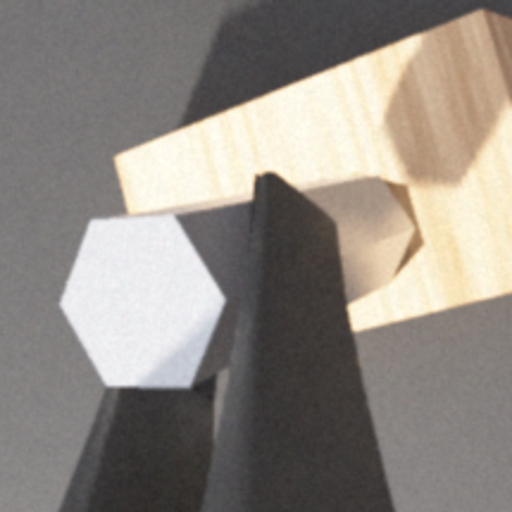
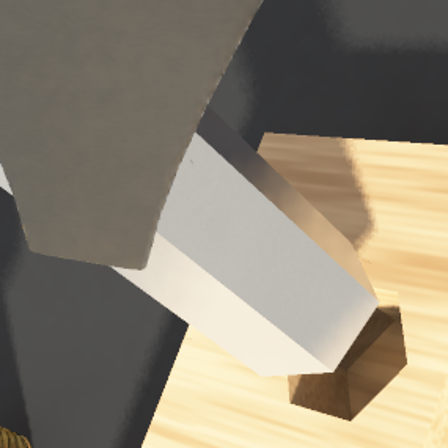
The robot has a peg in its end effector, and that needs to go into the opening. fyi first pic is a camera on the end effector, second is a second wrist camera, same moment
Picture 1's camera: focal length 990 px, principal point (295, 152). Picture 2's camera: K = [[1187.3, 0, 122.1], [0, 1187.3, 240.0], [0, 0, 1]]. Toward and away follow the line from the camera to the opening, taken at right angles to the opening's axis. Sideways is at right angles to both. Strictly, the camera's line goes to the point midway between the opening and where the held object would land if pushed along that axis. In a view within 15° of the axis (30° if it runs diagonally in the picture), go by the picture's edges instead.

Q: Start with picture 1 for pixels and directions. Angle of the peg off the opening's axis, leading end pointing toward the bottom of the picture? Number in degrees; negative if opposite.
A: -3
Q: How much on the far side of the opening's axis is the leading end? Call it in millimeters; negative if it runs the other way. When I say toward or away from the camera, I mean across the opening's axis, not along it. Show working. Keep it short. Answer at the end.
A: Picture 1: leading end at (354, 230), opening at (370, 228)
Picture 2: leading end at (306, 309), opening at (342, 348)
Let g be the gap along the axis, d the offset away from picture 1's camera, and s the offset downward in picture 1
s ≈ -0.1 mm
In picture 1 it looks 3.3 mm out along the axis: 0.44 g + 0.9 d = 3.3
In picture 2 it looks 8.4 mm out along the axis: 0.63 g - 0.11 d - 0.77 s = 8.4
Solving: g = 12.8 mm, d = -2.6 mm
=> -2.6
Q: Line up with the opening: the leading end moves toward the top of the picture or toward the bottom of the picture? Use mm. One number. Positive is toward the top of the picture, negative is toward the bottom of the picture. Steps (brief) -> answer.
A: Leading end at (354, 230), opening at (370, 228)
Gap along the axis ≈ 12.7 mm
Pushed straight in, it lands at (379, 226)
Its miss has a component of 0.7 px toward the top of the picture
Scale that way ≈ 4.43 px/mm
Offset = 0.7 / 4.43 = 0.2 mm
=> -0.2
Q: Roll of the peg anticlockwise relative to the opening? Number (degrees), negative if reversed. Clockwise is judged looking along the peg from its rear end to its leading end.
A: 17
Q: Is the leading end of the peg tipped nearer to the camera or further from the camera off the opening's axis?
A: further
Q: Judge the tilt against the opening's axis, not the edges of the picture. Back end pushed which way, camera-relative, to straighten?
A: Away from the camera.
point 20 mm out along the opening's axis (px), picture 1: (328, 236)
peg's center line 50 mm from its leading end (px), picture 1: (248, 266)
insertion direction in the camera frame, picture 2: [0.67, 0.39, 0.63]
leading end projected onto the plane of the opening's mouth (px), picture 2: (348, 335)
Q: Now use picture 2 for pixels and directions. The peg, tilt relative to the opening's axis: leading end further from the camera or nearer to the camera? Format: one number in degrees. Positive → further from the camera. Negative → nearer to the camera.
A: 2
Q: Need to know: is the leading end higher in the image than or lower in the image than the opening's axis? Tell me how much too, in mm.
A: higher, 2.4 mm
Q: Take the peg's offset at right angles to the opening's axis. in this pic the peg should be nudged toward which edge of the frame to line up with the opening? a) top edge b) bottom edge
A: b
